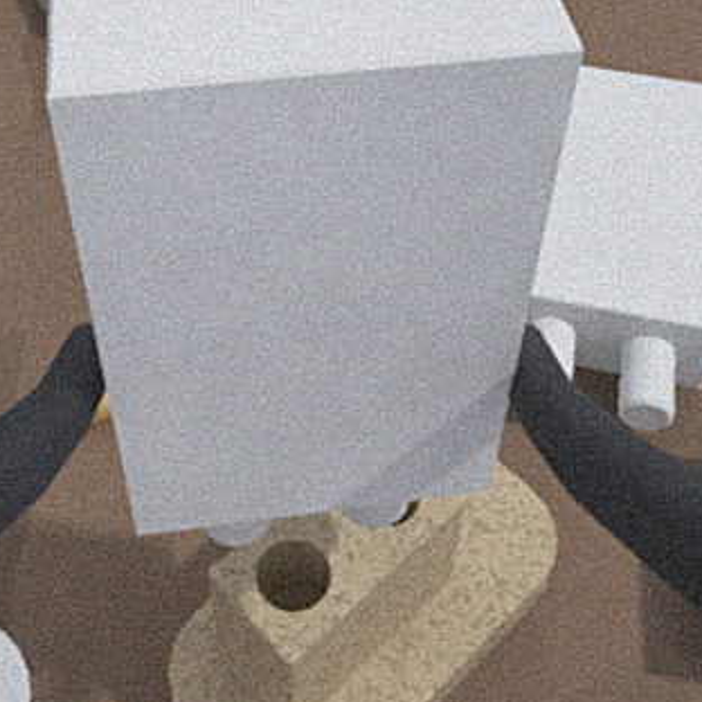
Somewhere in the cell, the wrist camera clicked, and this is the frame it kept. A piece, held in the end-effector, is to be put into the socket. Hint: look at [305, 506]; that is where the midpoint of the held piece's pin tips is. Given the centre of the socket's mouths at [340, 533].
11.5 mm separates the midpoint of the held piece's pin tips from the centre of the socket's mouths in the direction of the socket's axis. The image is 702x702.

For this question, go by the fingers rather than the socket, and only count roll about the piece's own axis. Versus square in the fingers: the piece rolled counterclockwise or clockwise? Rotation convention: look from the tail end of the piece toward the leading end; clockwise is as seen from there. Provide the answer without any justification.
counterclockwise
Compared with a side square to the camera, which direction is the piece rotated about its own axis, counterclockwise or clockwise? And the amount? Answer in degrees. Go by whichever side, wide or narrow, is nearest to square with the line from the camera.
counterclockwise, 8°
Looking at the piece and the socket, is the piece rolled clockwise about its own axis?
yes
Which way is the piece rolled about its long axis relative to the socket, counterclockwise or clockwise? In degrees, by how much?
clockwise, 35°
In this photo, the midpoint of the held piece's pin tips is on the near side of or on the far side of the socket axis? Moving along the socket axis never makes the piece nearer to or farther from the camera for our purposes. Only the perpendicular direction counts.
near side
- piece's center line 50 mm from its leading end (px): [304, 234]
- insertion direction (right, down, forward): [0.00, 0.71, 0.70]
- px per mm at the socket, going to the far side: 7.1
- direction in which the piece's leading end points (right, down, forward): [0.00, 0.71, 0.70]
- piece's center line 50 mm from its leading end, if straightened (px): [304, 234]
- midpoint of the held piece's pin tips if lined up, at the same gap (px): [342, 488]
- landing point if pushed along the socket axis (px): [305, 551]
